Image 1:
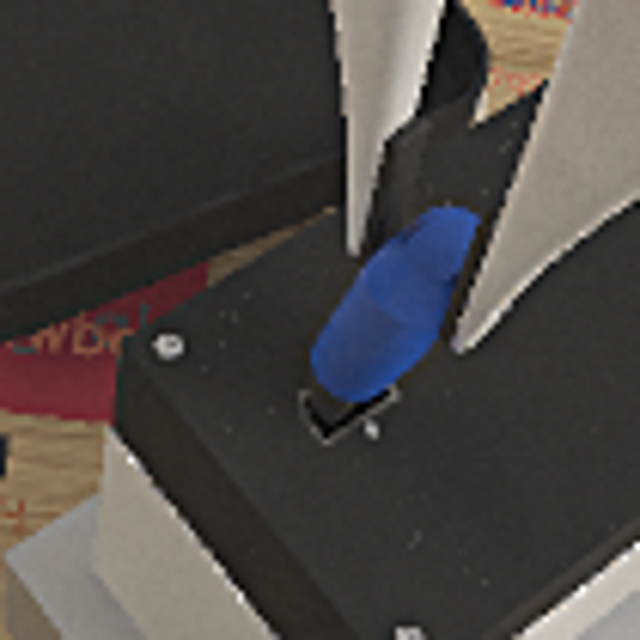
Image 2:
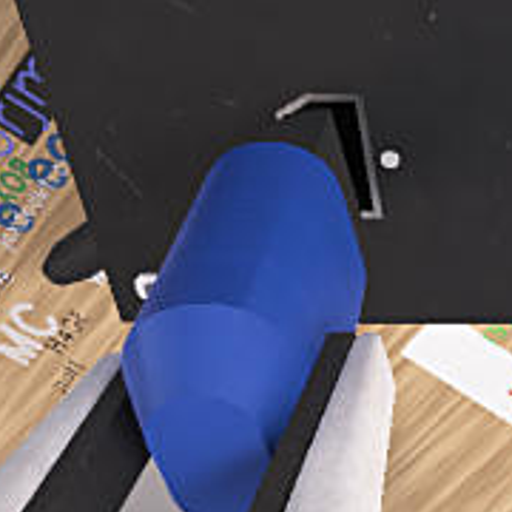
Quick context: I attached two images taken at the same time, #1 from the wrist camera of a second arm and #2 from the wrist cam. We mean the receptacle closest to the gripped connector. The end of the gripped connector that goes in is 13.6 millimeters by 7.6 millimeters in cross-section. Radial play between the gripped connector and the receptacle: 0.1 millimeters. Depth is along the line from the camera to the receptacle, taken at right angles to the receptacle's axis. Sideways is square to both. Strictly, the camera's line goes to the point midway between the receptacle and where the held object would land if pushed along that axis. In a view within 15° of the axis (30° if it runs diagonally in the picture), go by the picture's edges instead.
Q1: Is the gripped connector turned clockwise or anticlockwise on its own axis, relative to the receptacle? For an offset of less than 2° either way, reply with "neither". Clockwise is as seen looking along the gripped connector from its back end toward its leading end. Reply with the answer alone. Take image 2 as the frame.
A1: Anticlockwise
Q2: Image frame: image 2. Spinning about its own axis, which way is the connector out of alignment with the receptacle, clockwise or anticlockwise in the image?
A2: It's out anticlockwise.
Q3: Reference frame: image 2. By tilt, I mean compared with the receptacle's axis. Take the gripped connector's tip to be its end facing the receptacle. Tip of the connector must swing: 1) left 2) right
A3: 2
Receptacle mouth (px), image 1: (344,398)
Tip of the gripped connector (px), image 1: (343,383)
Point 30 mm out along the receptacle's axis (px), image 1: (378,302)
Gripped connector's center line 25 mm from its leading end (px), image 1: (389,322)
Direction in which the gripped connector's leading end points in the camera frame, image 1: [-0.13, 0.34, 0.93]
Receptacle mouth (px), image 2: (329,157)
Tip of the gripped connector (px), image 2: (311,168)
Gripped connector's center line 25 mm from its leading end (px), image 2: (274,282)
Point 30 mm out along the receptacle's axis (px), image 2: (236,296)
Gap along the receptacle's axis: 3.2 mm
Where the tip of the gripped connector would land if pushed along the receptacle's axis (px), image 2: (319,156)
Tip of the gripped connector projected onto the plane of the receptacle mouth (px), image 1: (340,393)
